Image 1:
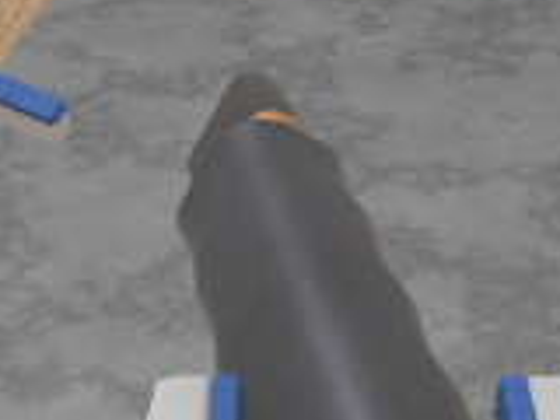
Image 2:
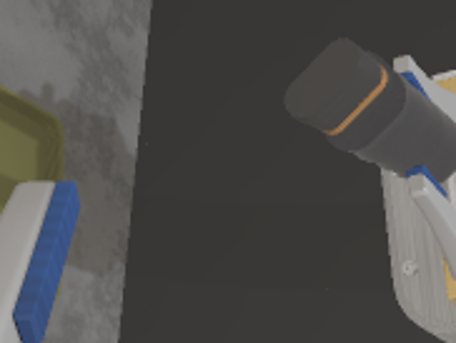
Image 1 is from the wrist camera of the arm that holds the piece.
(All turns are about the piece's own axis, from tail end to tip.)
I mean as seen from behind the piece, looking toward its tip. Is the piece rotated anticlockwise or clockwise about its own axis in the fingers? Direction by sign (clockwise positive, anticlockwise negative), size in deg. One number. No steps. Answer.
32
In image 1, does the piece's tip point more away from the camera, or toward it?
Away
